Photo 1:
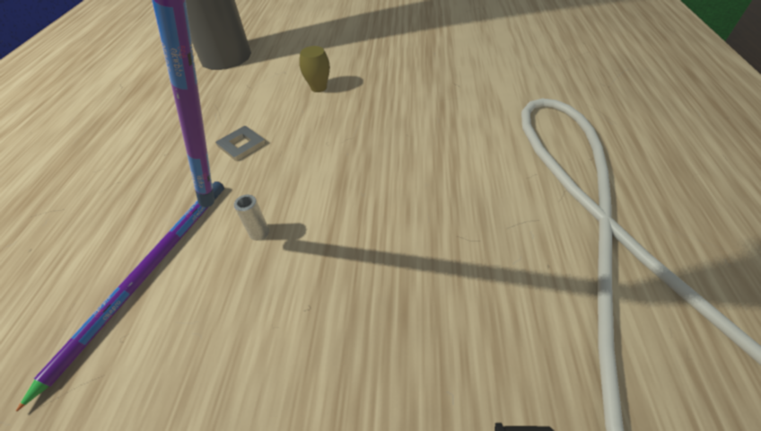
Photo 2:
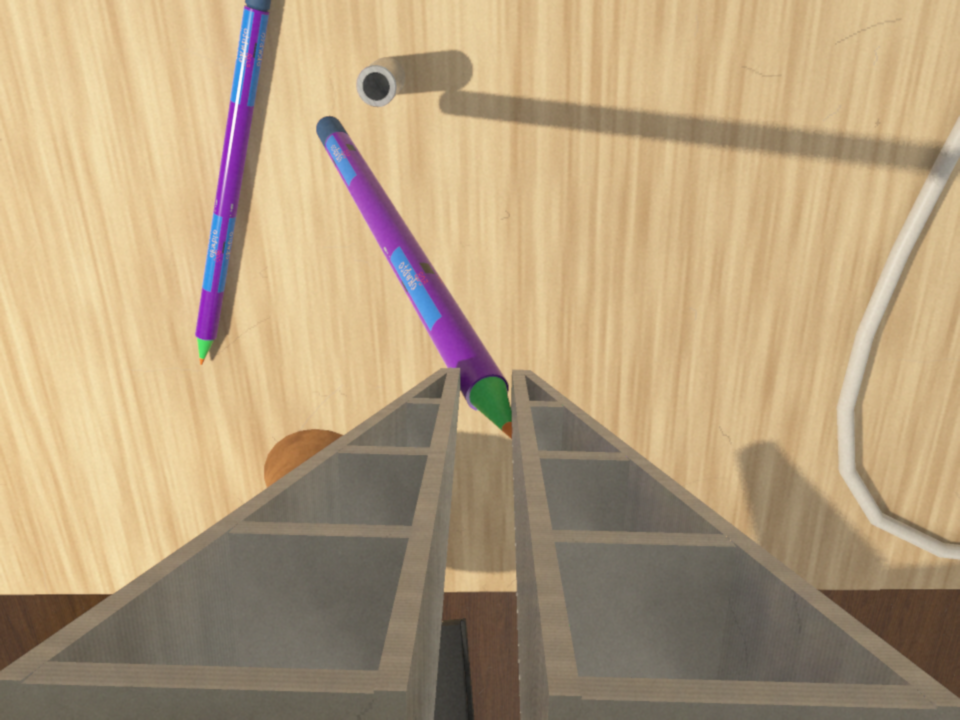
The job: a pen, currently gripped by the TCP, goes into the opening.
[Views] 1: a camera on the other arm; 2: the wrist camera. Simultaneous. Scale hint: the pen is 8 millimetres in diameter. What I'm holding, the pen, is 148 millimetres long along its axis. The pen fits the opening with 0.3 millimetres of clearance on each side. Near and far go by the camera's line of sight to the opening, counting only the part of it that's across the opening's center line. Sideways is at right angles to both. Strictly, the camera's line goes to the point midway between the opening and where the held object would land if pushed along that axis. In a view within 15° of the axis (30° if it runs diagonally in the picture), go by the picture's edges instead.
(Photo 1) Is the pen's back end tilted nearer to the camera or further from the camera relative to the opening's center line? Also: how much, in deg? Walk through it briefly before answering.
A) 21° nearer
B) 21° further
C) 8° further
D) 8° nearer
If it were straight, the pen would be seen about 49° from end-on
It's seen about 28° from end-on
Its back end leans 49 - 28 = 21° nearer to the camera, so its leading end points further from the camera
Answer: A
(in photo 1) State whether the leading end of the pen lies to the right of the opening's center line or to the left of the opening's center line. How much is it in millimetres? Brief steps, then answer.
Leading end at [206, 201], opening at [244, 202]
Gap along the axis ≈ 11.6 mm
Pushed straight in, it lands at [214, 215]
Its miss has a component of 32.9 px to the left
Scale that way ≈ 1.93 px/mm
Offset = 32.9 / 1.93 = 17.0 mm
Answer: left, 17.0 mm
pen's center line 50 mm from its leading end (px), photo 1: [195, 143]
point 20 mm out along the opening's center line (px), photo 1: [232, 176]
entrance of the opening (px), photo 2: [376, 86]
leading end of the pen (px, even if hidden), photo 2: [328, 127]
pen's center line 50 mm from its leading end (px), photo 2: [368, 195]
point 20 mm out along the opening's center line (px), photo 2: [366, 95]
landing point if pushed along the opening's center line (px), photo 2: [335, 121]
